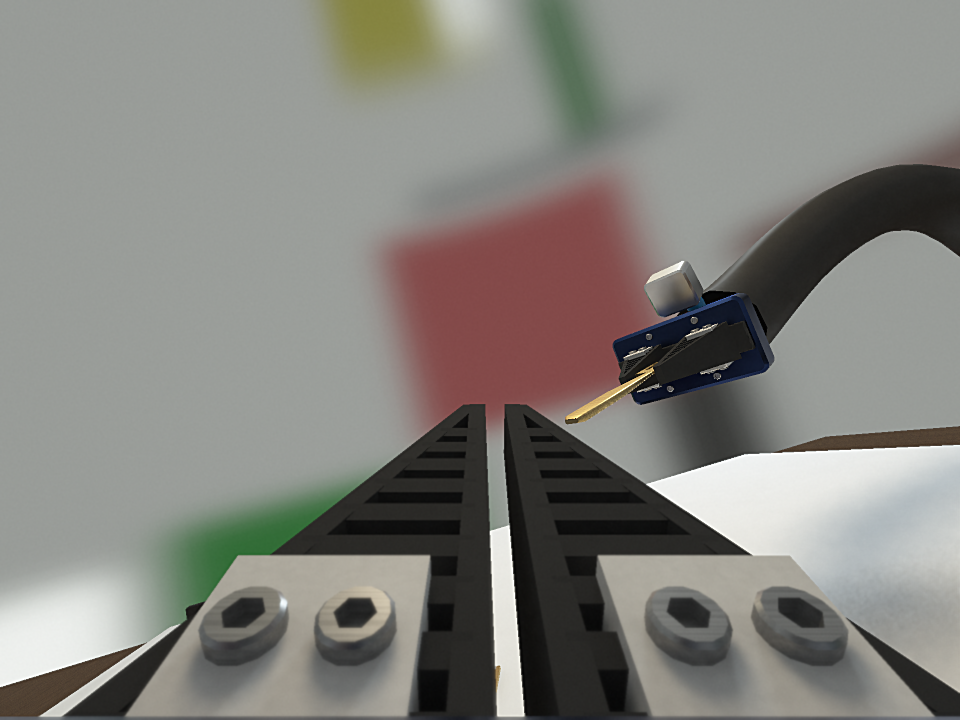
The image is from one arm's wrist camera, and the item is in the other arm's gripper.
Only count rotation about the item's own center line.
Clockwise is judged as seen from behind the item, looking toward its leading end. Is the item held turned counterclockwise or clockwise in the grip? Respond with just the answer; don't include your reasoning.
counterclockwise
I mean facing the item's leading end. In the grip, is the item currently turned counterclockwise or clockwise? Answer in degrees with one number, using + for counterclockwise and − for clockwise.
-6
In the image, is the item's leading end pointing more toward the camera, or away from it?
toward
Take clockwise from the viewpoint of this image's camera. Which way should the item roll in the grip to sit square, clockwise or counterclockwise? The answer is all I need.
counterclockwise
